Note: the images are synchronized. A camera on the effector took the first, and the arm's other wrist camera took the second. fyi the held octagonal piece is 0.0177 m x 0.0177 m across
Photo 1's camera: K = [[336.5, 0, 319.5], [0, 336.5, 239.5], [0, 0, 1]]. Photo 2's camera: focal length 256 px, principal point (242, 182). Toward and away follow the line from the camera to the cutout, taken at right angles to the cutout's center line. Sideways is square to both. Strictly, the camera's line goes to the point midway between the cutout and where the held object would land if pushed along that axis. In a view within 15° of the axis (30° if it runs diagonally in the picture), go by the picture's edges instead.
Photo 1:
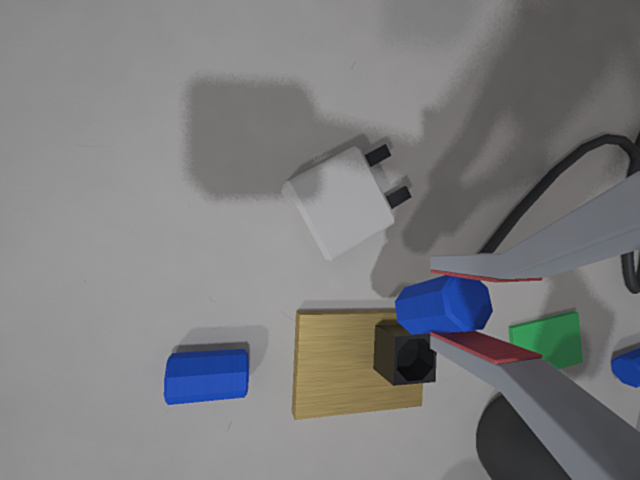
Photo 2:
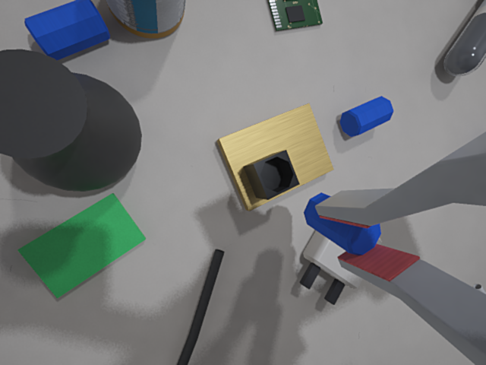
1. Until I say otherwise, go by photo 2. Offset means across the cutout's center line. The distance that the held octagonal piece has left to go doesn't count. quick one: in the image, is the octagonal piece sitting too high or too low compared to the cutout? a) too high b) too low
b

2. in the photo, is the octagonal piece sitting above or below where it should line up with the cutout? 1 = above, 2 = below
2

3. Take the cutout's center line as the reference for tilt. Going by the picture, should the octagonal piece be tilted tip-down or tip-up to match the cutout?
tip-down

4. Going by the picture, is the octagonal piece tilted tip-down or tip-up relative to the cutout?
tip-up

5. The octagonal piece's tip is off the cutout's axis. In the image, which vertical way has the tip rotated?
Up

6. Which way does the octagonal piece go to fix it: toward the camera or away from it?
Toward the camera, 18.7 mm.

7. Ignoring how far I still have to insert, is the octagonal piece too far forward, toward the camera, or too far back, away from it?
It's too far back.

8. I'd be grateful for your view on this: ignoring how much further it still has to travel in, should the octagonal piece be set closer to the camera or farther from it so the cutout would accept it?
closer

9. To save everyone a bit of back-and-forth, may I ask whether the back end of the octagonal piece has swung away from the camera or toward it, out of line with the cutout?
Away

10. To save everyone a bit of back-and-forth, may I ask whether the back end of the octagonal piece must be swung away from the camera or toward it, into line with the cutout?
Toward
